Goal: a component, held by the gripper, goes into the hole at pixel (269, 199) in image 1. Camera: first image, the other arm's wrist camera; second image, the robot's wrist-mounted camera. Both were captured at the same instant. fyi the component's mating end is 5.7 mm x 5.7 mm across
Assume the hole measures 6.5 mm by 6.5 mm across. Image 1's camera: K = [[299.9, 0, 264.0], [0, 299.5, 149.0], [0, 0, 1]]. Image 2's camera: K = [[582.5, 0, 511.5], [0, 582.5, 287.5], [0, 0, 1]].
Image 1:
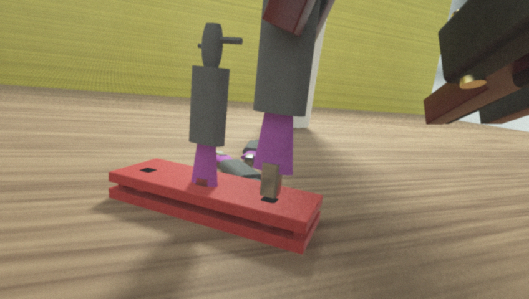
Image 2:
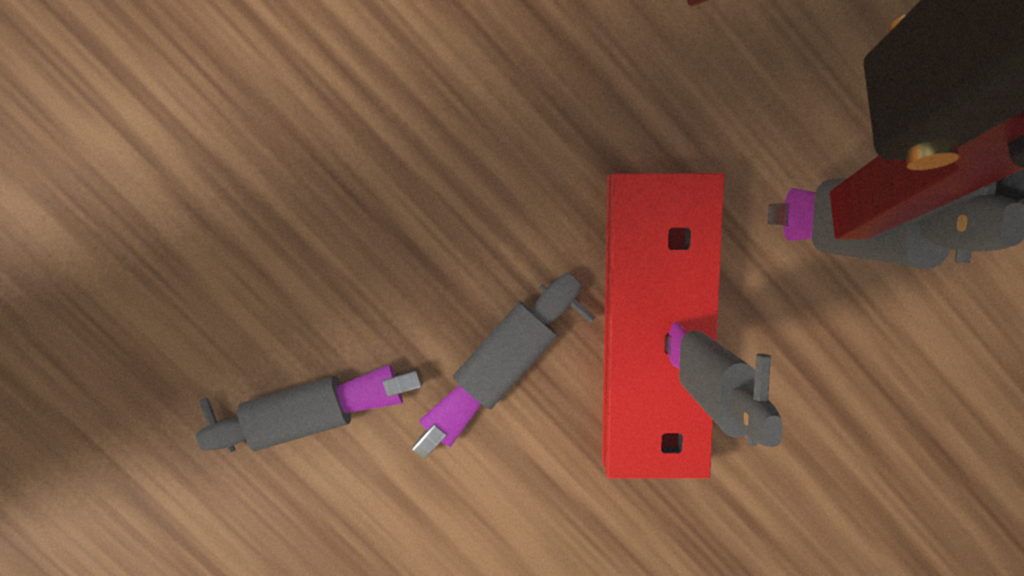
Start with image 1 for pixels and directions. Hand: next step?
Move the component 24 mm away from the camera. Then guide it straight in.

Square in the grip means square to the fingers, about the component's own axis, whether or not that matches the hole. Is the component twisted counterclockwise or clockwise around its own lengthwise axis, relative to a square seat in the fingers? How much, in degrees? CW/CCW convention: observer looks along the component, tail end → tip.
0°
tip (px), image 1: [269, 194]
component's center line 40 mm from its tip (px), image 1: [284, 65]
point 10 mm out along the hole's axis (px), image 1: [272, 176]
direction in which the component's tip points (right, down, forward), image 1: [-0.10, 0.97, 0.22]
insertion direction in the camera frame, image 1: [-0.10, 0.97, 0.22]
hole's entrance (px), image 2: [679, 238]
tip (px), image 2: [777, 213]
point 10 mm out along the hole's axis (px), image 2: [689, 241]
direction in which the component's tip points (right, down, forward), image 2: [0.01, -0.15, 0.99]
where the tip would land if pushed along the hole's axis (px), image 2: [760, 213]
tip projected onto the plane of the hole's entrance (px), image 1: [266, 226]
